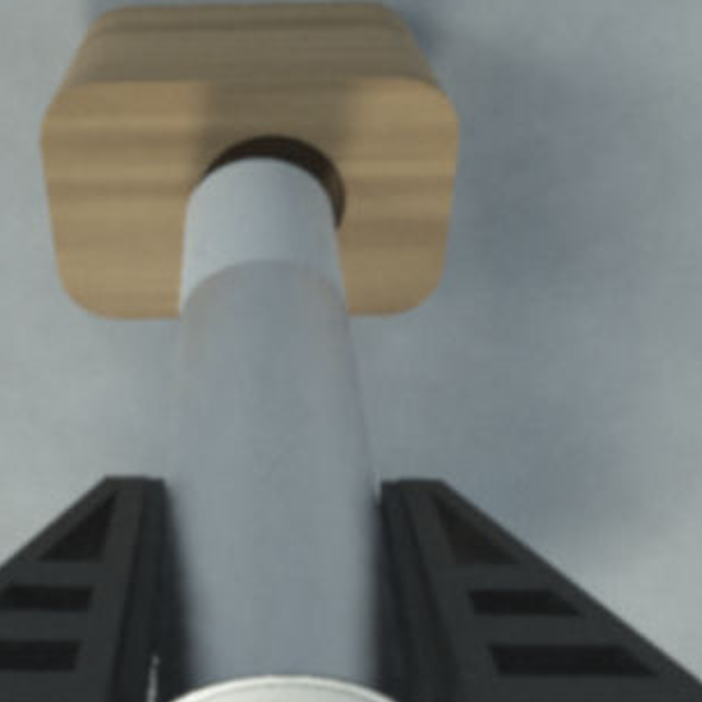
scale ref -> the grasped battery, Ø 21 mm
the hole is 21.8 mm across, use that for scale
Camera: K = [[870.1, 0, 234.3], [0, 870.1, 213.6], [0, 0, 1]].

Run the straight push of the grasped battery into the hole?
Not yet. Swing the grasped battery's rear end 7° nearer to the camera, pivoting on its leading end. Shift the grasped battery 1.9 mm to the right and 1.4 mm nearer to the camera. Then slide it straight in.
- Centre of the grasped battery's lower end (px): (258, 219)
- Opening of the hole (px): (271, 203)
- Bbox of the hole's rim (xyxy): [196, 135, 346, 266]
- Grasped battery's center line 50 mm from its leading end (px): (272, 523)
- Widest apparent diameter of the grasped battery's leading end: 145 px
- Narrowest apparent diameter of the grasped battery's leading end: 116 px
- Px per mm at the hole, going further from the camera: 6.0
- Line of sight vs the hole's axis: 28°
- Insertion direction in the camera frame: [0.01, -0.49, 0.87]
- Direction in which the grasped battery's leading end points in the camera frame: [0.00, -0.59, 0.81]
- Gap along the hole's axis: 2.0 mm
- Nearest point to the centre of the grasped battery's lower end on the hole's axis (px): (271, 210)
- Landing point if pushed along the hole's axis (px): (258, 212)
